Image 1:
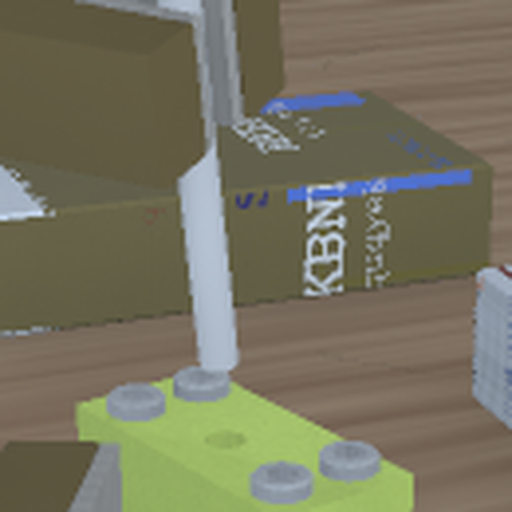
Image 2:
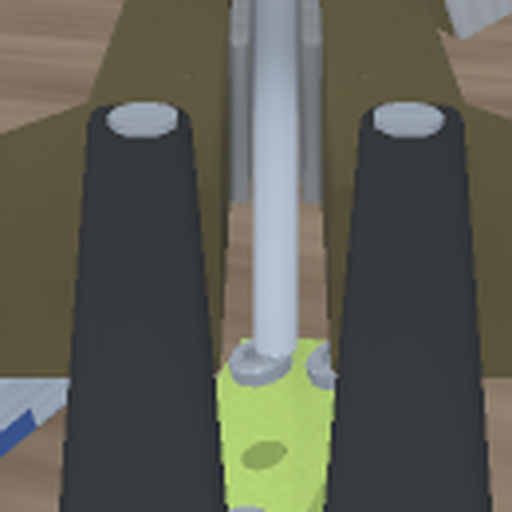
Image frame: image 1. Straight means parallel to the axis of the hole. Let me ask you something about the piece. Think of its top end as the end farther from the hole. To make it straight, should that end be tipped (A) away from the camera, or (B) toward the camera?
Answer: A
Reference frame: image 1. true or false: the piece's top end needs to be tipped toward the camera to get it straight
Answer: false
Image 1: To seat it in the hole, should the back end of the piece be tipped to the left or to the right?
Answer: right
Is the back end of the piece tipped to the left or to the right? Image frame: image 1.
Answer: left
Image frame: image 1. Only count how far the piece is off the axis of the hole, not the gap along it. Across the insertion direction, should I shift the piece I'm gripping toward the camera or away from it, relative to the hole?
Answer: I should shift it away from the camera.
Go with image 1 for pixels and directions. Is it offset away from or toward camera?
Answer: Toward
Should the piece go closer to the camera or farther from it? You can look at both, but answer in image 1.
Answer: Farther
